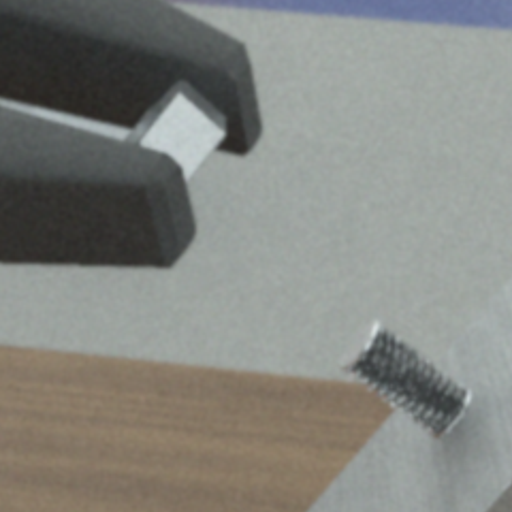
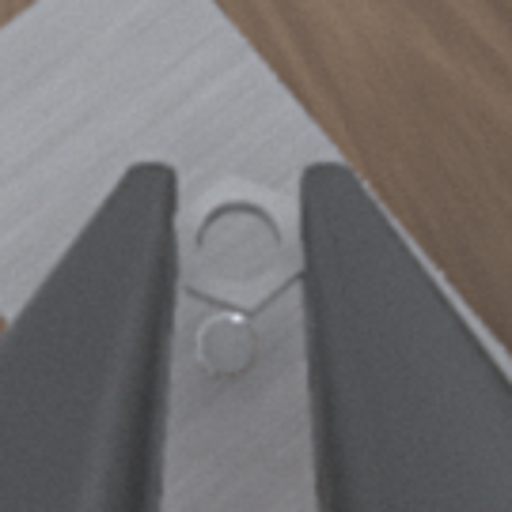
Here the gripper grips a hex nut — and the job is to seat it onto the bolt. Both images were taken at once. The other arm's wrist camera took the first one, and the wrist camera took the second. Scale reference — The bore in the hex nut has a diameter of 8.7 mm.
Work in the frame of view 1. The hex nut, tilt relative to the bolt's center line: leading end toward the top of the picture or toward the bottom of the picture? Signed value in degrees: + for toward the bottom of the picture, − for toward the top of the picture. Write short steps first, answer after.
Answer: Leading end at [190, 166]
10 mm back along its center line: [121, 106]
If it were straight, that would be at [117, 111]
The difference has a component of 6.4 px toward the top of the picture
At about 8.85 px/mm, that's 6.4 / 8.85 = 0.7 mm
Its tail end leans asin(0.7 / 10) = 4° that way, so its leading end points toward the bottom of the picture
Answer: 4

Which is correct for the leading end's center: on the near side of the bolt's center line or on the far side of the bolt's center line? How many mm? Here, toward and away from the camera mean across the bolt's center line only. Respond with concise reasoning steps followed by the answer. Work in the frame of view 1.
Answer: Leading end at [190, 166], bolt at [357, 343]
Gap along the axis ≈ 30.3 mm
Pushed straight on, it lands at [393, 321]
Its miss has a component of 15.7 px to the near side
Scale that way ≈ 1.96 px/mm
Offset = 15.7 / 1.96 = 8.0 mm
Answer: 8.0 mm to the near side

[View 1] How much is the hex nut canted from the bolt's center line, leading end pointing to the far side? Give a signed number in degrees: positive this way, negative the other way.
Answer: 3
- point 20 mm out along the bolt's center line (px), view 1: [229, 248]
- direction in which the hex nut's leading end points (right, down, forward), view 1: [0.69, 0.59, 0.41]
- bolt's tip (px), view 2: [227, 345]
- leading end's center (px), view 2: [238, 252]
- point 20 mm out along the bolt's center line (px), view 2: [230, 341]
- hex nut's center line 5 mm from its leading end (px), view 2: [238, 244]
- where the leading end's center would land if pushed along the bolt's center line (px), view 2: [232, 271]
